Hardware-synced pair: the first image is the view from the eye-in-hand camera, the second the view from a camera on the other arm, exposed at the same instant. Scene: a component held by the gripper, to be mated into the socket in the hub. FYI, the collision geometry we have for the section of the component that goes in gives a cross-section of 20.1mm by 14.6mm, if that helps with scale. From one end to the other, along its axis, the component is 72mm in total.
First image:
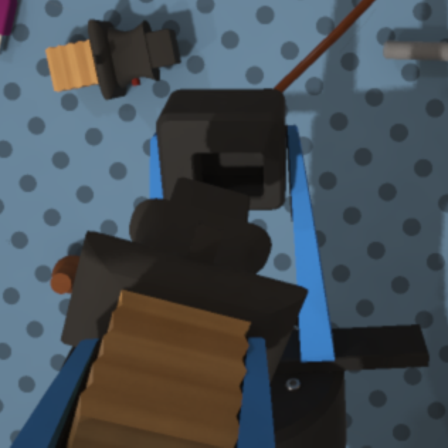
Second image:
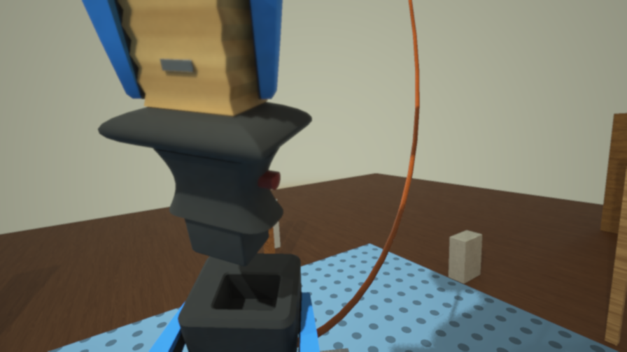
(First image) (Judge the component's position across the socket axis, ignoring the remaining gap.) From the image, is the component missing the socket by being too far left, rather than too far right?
Yes
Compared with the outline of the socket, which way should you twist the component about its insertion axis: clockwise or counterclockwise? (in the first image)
Twist it counterclockwise.
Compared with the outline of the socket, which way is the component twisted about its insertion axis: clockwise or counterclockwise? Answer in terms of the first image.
It's twisted clockwise.
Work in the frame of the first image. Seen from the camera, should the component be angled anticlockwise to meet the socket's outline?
Yes
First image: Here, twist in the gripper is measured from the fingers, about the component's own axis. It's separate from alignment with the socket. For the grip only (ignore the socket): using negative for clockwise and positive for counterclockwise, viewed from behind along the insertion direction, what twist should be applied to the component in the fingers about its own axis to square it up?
18.7°
